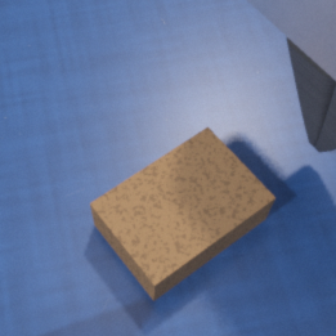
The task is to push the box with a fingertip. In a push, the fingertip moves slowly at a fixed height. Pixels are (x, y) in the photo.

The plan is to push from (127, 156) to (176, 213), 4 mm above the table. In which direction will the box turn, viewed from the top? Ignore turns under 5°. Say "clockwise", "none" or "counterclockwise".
none
